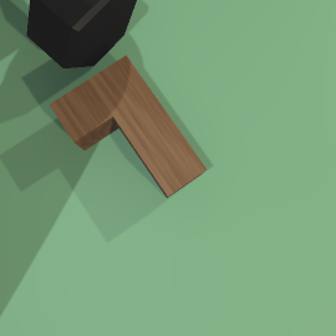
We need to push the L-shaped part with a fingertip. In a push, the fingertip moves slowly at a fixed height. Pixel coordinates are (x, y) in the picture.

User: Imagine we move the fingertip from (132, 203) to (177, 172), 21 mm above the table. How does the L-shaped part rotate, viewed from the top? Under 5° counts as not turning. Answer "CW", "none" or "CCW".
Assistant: CCW
